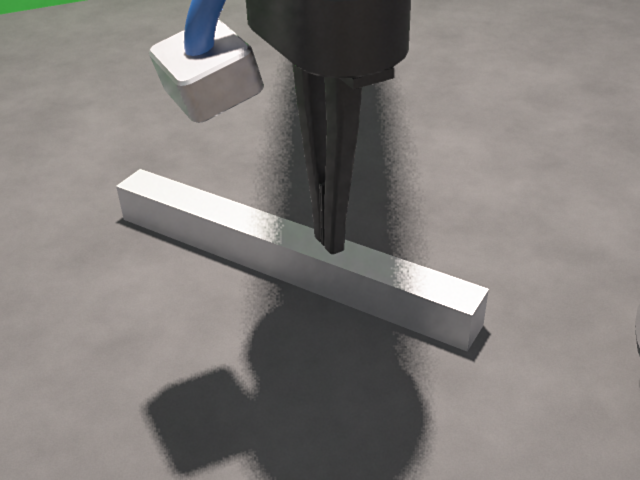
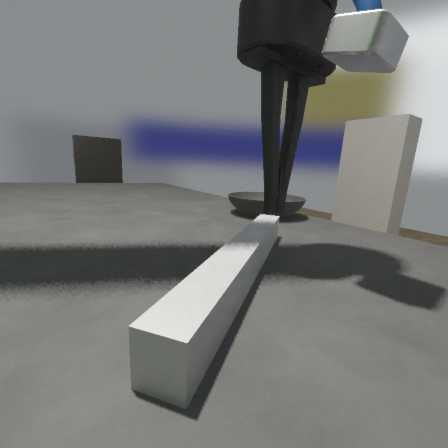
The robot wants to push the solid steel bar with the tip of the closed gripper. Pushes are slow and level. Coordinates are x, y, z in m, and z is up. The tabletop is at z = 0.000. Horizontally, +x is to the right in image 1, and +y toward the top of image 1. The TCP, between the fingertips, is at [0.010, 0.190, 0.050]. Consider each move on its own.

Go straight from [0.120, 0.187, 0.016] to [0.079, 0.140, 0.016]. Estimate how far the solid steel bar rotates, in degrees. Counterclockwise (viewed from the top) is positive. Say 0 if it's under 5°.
-13

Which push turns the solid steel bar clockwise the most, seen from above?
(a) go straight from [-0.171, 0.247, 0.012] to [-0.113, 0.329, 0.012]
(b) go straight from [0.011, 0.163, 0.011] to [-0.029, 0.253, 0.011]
(a)

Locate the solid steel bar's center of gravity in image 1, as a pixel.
[286, 250]

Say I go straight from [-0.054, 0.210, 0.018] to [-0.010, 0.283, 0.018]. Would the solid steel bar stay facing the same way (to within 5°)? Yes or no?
No

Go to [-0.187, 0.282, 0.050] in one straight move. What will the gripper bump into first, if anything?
Nothing

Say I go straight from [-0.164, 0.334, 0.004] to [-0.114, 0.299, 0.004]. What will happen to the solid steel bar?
It slides along with almost no turn.

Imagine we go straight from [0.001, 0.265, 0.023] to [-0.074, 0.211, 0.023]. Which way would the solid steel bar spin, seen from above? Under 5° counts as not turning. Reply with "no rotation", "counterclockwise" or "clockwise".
counterclockwise

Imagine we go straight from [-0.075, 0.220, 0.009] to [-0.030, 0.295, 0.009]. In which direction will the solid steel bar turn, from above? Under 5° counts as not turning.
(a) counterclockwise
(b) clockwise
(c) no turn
b

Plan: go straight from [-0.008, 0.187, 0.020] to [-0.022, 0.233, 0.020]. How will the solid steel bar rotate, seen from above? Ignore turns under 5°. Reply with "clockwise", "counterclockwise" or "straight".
straight

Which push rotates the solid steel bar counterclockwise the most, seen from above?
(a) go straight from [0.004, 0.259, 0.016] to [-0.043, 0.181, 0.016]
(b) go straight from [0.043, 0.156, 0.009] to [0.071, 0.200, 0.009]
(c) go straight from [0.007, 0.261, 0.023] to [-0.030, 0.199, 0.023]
(b)

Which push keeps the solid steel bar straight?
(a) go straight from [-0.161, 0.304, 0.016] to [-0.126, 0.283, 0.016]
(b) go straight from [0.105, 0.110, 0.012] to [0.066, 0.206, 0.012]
(a)

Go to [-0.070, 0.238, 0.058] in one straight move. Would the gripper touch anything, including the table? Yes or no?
No

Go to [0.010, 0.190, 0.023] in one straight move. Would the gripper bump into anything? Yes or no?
Yes
